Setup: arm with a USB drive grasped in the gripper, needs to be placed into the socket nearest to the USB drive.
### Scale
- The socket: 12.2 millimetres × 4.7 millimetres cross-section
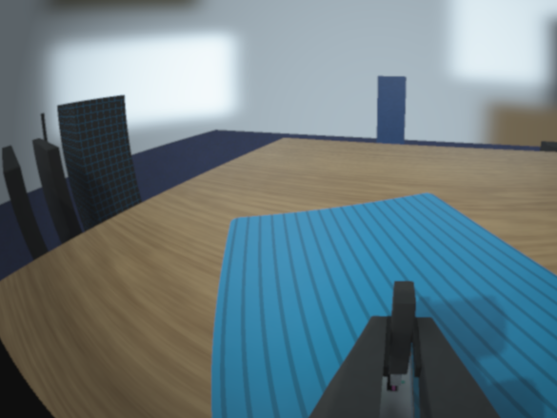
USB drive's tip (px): [395, 376]
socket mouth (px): [391, 382]
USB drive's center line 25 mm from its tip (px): [399, 342]
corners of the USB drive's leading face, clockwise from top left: [391, 368], [400, 368], [400, 385], [390, 385]
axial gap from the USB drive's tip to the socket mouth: 2.3 mm
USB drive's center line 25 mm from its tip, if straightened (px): [399, 342]
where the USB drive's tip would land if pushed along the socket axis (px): [395, 379]
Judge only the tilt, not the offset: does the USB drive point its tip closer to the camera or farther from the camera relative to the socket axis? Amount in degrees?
0°
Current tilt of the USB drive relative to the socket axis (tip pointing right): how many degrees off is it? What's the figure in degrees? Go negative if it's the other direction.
0
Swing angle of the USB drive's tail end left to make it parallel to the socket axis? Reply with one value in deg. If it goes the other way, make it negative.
0
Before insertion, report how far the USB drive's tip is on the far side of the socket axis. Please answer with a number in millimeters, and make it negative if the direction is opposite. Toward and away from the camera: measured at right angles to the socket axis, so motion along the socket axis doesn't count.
1.9
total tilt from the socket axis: 0°
